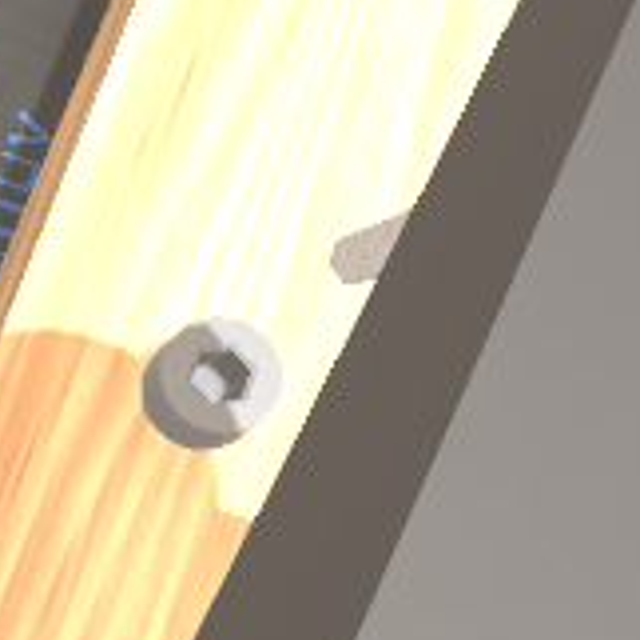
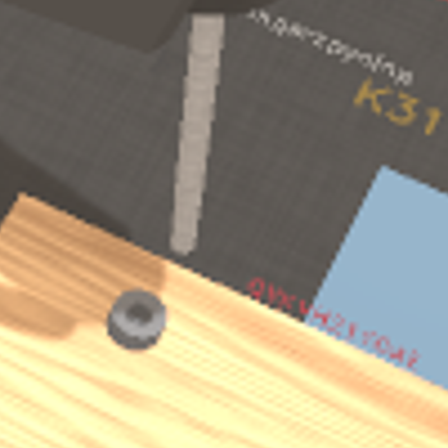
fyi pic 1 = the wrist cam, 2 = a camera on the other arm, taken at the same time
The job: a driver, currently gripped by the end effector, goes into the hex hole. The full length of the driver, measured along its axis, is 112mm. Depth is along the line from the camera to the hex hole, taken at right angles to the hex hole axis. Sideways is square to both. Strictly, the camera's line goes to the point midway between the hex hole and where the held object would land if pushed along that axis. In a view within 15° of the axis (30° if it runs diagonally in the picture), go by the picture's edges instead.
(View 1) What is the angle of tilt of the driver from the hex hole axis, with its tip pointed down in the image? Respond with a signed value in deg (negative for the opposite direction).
-10
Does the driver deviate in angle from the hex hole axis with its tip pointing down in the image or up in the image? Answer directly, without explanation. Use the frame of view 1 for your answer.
Up
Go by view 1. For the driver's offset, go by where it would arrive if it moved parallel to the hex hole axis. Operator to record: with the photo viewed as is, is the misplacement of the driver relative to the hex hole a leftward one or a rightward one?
Rightward
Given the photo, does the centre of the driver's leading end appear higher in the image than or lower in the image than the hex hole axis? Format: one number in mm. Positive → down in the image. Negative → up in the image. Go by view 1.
-1.5
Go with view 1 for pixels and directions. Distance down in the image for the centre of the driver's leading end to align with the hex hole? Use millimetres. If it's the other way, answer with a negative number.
1.5
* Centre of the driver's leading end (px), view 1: [352, 261]
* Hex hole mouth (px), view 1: [222, 374]
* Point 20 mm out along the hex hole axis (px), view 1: [329, 283]
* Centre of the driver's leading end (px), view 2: [182, 245]
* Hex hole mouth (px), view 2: [140, 313]
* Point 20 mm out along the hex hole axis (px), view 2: [172, 239]
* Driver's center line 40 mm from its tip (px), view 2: [204, 53]
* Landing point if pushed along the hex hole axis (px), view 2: [147, 321]
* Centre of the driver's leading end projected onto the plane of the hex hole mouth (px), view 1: [239, 357]
